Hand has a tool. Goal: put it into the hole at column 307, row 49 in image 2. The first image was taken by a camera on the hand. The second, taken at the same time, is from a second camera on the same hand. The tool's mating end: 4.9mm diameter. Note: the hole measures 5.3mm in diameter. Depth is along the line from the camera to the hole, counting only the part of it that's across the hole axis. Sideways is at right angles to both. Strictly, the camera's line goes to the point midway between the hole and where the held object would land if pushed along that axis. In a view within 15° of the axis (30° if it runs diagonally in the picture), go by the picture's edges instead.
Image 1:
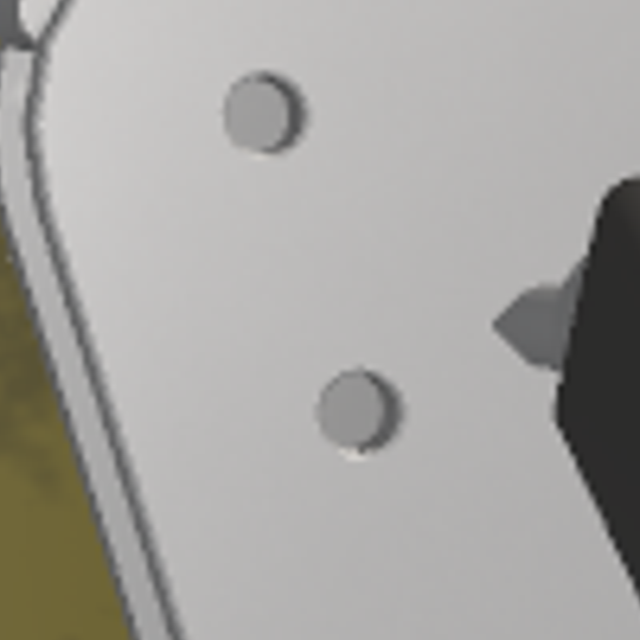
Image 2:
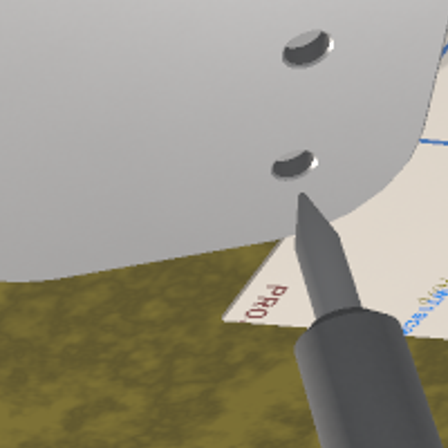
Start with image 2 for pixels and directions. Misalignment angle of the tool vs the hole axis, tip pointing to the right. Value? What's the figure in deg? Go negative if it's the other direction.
2

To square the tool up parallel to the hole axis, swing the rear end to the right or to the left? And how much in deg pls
right, 2 deg

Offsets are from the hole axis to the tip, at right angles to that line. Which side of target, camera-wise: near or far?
Far.

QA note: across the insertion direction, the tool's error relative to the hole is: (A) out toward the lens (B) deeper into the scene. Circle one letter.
B

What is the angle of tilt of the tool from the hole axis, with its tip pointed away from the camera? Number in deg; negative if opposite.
-2

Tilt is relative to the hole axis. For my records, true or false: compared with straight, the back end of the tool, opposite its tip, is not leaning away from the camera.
False
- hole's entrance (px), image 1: [361, 414]
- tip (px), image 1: [498, 324]
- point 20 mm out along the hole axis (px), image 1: [477, 448]
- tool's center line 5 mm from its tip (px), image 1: [532, 326]
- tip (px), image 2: [301, 194]
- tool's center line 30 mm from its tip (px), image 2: [368, 409]
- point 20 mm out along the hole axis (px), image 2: [353, 166]
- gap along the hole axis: 17.5 mm
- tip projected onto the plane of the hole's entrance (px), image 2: [266, 94]
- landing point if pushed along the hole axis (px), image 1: [395, 306]

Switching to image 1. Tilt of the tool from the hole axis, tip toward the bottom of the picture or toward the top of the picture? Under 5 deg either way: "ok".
ok
